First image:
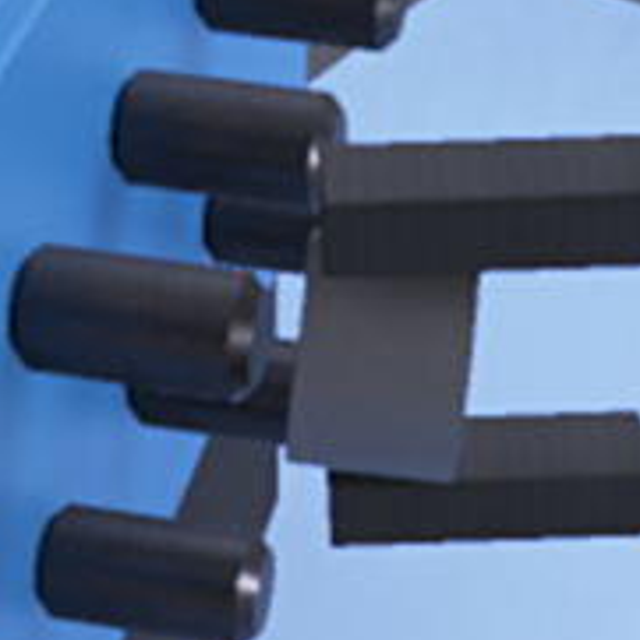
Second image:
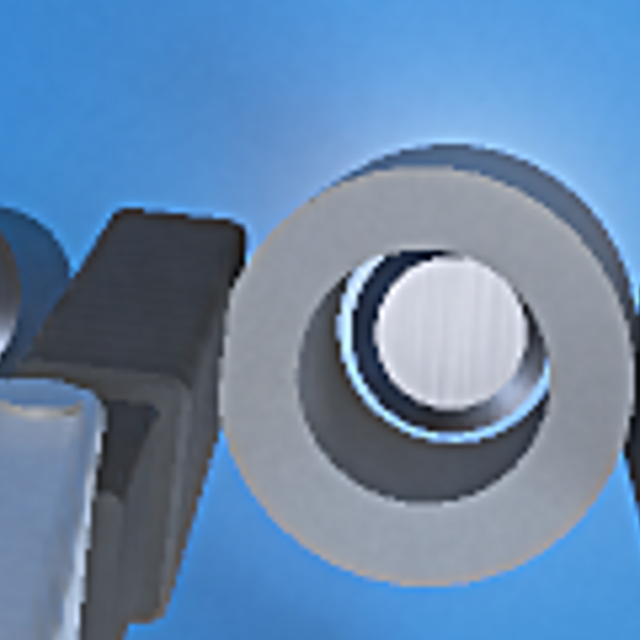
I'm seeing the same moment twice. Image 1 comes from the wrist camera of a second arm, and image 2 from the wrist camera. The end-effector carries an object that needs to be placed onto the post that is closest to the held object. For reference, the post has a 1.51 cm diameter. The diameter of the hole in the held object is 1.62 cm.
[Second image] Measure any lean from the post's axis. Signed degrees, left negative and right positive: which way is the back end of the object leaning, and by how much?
-5.3°
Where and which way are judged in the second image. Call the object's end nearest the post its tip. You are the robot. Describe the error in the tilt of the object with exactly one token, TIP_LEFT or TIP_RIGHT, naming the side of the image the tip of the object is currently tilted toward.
TIP_RIGHT
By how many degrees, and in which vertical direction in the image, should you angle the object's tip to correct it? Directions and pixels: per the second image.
8.1° down
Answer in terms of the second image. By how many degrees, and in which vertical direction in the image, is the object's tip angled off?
8.1° up
